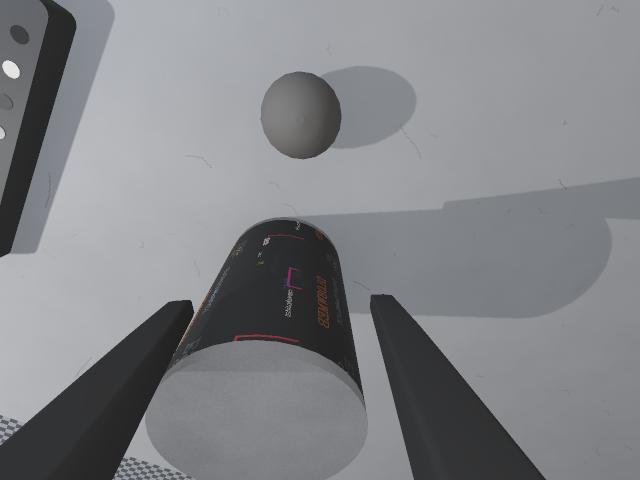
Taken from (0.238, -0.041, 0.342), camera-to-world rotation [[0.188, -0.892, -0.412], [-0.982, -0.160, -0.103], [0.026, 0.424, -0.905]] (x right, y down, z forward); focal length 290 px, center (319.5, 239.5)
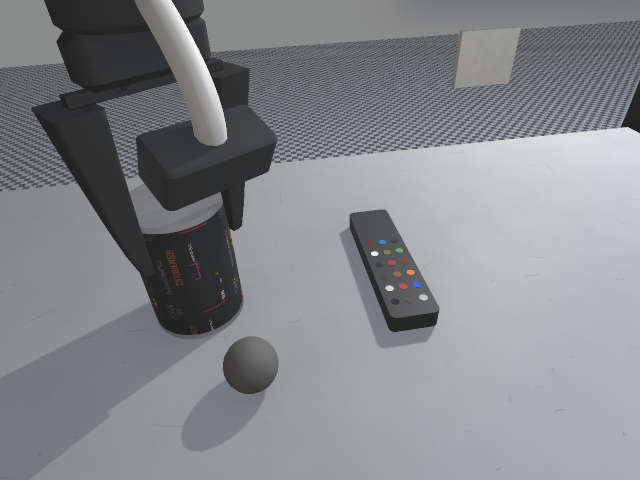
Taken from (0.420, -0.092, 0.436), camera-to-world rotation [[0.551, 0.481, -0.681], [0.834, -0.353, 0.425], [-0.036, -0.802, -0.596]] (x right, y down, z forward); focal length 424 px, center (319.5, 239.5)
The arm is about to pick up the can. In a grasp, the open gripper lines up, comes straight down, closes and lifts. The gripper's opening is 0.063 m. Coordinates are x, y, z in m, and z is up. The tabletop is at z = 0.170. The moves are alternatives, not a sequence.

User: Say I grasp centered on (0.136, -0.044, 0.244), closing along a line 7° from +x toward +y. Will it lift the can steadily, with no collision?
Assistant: No.

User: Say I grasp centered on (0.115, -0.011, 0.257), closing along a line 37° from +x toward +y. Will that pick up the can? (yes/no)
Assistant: no
